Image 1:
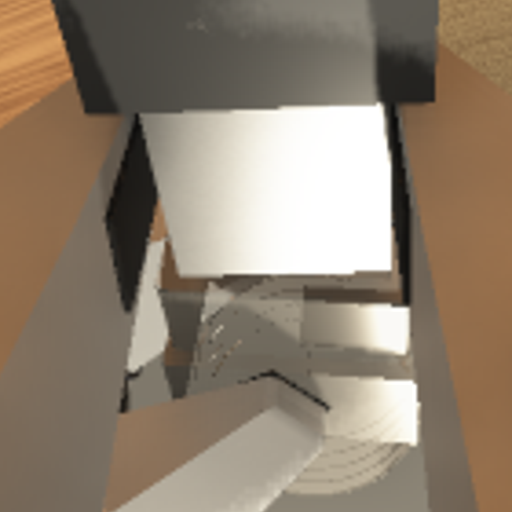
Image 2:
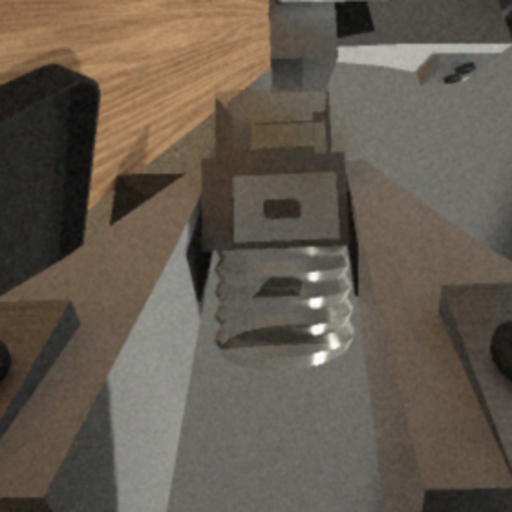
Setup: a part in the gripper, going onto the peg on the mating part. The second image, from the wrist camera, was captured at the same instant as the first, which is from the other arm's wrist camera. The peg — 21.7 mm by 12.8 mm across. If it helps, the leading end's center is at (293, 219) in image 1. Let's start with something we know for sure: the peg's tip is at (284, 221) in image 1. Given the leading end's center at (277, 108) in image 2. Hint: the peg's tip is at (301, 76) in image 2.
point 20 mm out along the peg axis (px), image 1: (296, 322)
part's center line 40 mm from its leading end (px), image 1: (310, 387)
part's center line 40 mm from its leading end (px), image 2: (284, 311)
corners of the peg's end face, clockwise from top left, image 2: (270, 58), (338, 57), (325, 91), (271, 92)
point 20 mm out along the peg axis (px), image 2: (305, 169)
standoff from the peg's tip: 7 mm
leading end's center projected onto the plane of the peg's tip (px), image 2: (276, 78)
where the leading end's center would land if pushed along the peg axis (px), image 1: (289, 181)
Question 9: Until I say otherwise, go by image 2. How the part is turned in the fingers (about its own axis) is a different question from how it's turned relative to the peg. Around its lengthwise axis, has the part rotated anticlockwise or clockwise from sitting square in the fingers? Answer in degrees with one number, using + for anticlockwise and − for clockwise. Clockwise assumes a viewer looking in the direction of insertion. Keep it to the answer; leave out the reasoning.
0
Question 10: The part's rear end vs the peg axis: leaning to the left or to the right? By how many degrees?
0°
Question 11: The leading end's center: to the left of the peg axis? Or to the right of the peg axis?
left
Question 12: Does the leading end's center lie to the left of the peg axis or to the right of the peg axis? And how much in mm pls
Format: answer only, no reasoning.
left, 5 mm
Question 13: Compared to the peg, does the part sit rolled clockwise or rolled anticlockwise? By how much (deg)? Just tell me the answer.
anticlockwise, 5°
